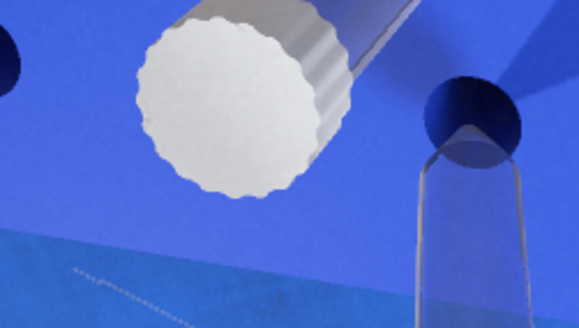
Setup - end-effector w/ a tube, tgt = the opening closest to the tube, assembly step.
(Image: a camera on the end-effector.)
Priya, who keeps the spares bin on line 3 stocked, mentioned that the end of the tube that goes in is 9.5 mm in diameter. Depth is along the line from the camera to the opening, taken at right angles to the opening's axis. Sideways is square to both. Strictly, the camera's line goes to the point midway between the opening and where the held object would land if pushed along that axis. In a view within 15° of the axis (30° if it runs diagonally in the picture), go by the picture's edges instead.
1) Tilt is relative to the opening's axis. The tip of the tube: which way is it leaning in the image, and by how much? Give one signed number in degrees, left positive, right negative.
17°

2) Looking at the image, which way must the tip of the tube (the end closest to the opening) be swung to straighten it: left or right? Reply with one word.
right

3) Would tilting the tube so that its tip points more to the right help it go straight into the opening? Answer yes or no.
yes
